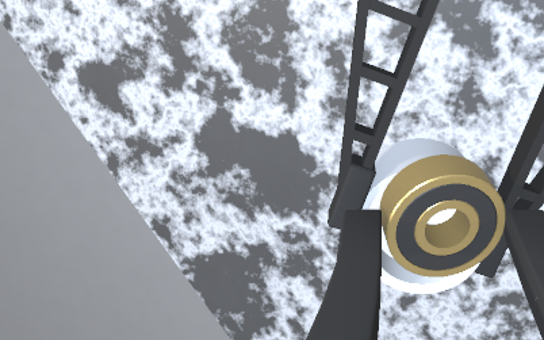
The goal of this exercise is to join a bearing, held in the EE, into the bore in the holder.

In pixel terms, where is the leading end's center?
(436, 205)
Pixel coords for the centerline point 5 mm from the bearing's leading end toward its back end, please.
(443, 220)
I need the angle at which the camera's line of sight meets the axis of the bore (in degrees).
38
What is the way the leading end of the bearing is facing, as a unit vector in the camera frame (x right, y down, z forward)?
[-0.18, -0.42, 0.89]
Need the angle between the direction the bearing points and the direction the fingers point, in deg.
11
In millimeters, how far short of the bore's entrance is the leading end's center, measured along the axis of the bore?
10.4 mm
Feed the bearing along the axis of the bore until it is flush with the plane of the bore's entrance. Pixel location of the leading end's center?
(432, 179)
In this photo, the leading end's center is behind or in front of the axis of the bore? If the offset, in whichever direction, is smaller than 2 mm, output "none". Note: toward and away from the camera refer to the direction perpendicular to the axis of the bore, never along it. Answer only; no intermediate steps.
In front
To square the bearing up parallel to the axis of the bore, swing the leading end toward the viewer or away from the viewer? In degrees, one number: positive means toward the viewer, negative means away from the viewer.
-2
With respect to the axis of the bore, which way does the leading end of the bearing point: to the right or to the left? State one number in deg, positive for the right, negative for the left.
-10
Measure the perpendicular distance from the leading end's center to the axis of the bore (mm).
18.4
